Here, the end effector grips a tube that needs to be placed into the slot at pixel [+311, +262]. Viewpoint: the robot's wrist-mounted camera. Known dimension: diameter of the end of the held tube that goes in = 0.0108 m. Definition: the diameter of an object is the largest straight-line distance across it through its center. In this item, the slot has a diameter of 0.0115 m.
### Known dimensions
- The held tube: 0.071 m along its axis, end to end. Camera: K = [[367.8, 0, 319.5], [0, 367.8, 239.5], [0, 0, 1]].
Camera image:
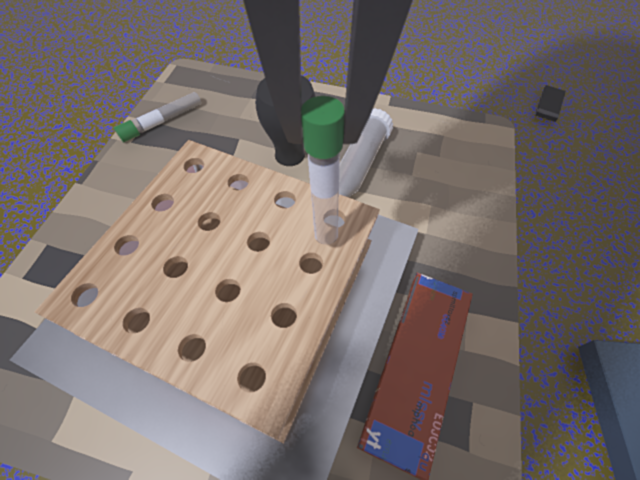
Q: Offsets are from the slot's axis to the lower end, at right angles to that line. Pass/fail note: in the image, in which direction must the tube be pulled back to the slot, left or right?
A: Left

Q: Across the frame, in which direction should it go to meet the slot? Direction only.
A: left

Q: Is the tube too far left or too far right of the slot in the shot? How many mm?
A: Right, 6.7 mm

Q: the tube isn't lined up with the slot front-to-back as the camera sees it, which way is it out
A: back, away from the camera

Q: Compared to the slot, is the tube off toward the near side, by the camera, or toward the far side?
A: Toward the far side, 9.6 mm.

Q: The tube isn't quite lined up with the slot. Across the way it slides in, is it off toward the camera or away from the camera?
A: away

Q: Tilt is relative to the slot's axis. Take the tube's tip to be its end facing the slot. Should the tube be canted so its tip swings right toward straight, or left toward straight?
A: Left

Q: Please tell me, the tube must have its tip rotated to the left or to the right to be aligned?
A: To the left.
